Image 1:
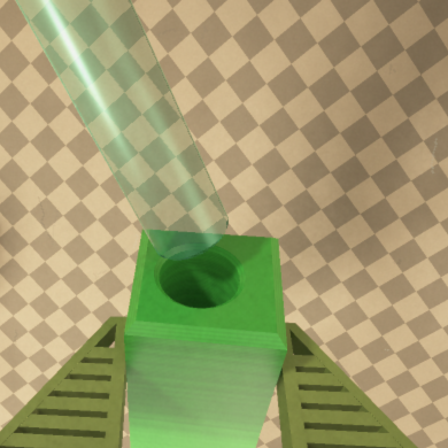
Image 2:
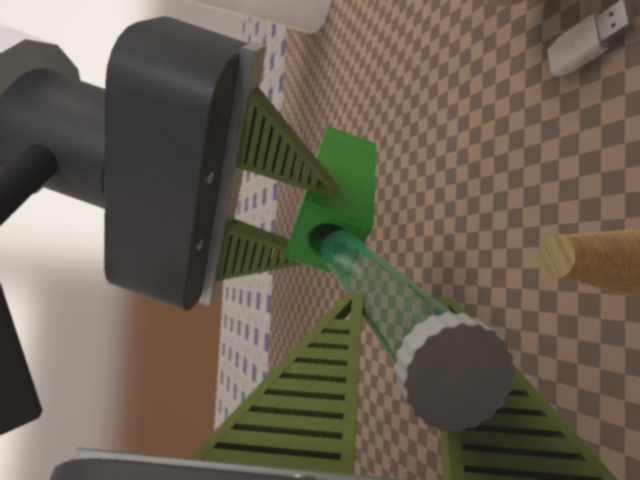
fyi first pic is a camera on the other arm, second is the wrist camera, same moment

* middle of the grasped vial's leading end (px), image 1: (192, 236)
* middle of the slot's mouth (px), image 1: (199, 273)
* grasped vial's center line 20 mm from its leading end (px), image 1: (152, 157)
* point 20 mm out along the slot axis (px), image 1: (206, 200)
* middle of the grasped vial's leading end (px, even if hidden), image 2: (340, 249)
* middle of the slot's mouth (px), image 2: (328, 241)
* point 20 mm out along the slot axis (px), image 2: (323, 269)
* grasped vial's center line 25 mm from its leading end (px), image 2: (353, 263)
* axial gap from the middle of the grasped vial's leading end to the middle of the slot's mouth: 0.006 m
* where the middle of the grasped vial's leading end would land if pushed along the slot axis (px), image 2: (341, 242)
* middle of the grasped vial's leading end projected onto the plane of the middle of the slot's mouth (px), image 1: (191, 255)
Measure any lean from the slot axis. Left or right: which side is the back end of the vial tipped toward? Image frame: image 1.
Left
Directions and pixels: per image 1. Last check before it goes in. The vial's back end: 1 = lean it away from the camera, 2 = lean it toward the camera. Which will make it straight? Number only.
2
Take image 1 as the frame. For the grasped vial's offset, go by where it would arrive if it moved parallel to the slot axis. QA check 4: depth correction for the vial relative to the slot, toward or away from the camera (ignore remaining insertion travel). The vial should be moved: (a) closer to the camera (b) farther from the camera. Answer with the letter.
a
